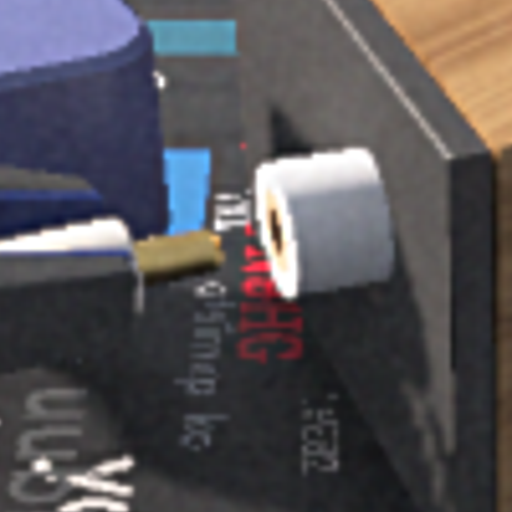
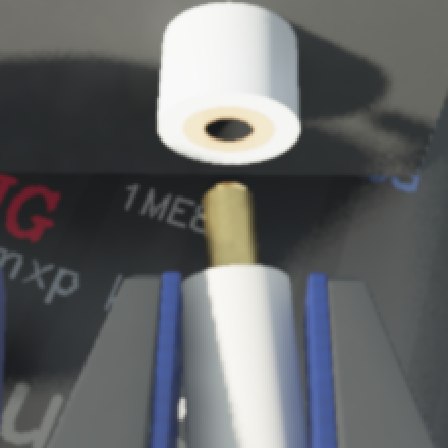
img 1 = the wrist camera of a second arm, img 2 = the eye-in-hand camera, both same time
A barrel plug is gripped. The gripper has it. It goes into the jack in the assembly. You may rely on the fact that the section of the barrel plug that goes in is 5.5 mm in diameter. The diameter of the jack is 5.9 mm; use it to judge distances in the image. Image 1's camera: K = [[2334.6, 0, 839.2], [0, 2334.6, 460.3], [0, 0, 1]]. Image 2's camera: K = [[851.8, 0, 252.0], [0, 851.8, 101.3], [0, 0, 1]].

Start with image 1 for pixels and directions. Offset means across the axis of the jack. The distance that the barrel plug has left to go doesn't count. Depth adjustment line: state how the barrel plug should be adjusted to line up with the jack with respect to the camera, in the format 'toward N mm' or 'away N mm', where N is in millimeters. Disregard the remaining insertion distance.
toward 1 mm
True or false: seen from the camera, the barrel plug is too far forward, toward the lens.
False
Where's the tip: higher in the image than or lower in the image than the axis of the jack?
lower
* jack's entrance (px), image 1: (276, 231)
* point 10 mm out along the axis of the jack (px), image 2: (226, 209)
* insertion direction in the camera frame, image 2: [0.01, -0.85, 0.53]
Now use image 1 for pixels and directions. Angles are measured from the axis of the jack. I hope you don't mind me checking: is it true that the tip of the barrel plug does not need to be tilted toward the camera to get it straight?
No
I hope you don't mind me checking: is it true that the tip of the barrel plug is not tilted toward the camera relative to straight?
Yes
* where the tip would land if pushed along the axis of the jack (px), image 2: (228, 134)
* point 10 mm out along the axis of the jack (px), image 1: (193, 244)
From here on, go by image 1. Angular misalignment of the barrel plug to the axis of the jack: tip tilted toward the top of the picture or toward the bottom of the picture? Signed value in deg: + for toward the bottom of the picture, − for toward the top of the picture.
-2
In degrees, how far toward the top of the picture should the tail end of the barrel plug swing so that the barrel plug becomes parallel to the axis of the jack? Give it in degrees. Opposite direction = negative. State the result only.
+2
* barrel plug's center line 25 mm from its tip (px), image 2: (245, 426)
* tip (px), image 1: (216, 249)
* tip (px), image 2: (227, 191)
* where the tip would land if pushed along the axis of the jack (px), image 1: (276, 239)
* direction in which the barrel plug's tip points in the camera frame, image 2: [-0.09, -0.84, 0.53]
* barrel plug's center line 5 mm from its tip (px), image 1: (175, 257)
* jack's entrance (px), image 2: (228, 129)
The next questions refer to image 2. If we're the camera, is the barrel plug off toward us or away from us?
away from us
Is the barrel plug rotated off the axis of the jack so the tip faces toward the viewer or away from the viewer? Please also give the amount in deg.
away, 1°
